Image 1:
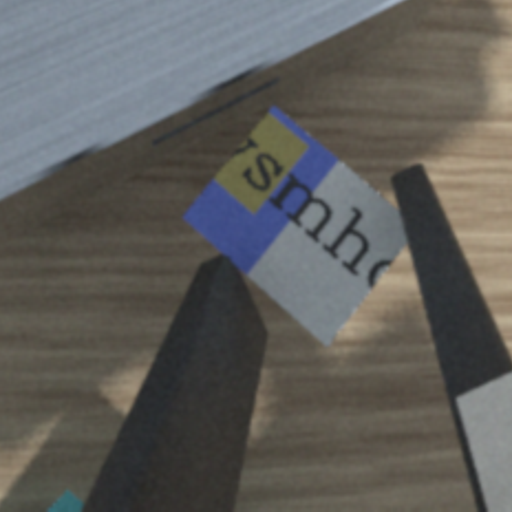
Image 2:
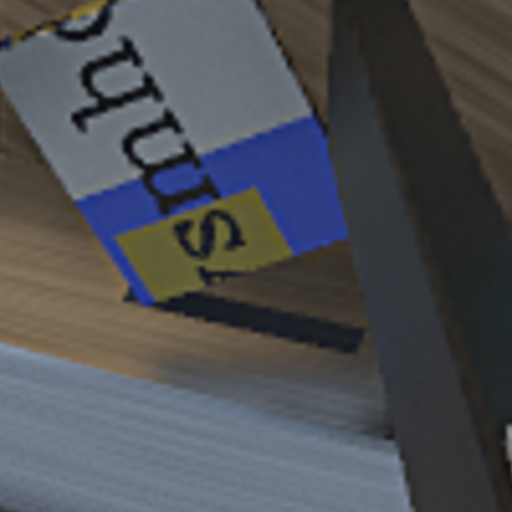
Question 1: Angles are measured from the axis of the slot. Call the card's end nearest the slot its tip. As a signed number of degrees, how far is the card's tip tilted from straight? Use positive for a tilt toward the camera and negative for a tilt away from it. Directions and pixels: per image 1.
+4°

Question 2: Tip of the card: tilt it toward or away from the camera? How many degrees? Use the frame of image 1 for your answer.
Away, 4°

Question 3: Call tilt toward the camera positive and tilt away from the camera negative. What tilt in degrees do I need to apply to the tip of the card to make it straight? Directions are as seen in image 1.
-4°

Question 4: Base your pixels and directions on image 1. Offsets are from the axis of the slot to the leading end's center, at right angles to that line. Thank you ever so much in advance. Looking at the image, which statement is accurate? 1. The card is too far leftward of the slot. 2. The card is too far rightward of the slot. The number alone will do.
1

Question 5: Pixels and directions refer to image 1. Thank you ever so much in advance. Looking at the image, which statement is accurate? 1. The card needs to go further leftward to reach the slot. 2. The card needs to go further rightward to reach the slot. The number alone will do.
2

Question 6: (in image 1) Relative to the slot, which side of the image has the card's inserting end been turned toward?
Left

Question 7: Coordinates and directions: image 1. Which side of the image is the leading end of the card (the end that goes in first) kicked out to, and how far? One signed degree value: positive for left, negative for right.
19°

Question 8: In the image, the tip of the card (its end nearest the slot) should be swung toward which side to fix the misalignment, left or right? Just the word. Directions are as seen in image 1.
right
